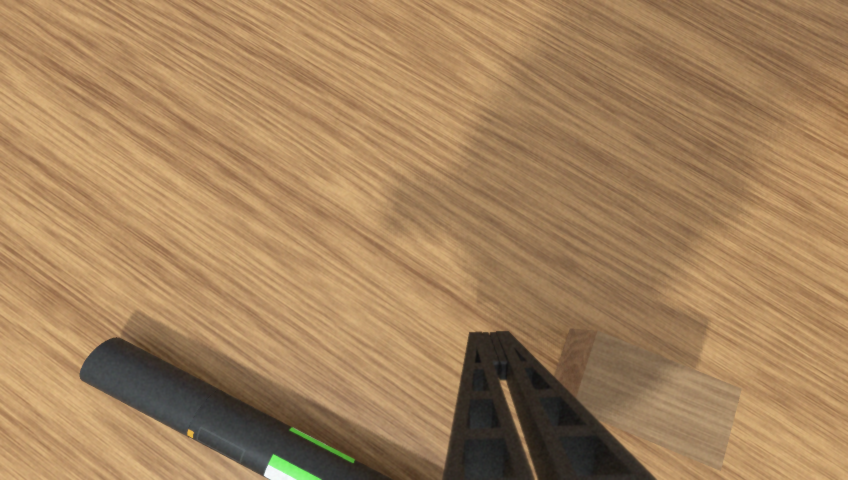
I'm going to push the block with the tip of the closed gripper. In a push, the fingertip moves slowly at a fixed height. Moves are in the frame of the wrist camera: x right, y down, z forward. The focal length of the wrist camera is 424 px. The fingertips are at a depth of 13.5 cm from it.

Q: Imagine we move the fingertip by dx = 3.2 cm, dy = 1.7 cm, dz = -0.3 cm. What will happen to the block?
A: It slides, and turns counterclockwise by about 15° (seen from above).

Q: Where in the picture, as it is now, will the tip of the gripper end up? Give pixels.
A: (591, 396)

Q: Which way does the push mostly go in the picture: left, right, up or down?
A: right

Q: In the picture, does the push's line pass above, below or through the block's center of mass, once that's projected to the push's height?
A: Below it

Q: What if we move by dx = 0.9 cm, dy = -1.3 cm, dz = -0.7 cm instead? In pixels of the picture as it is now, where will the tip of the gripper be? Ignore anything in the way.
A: (520, 303)

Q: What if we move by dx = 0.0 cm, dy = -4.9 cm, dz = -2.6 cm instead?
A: (504, 173)

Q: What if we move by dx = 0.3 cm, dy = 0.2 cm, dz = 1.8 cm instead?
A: (487, 333)

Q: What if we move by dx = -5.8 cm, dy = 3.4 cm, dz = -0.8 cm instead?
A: (299, 460)
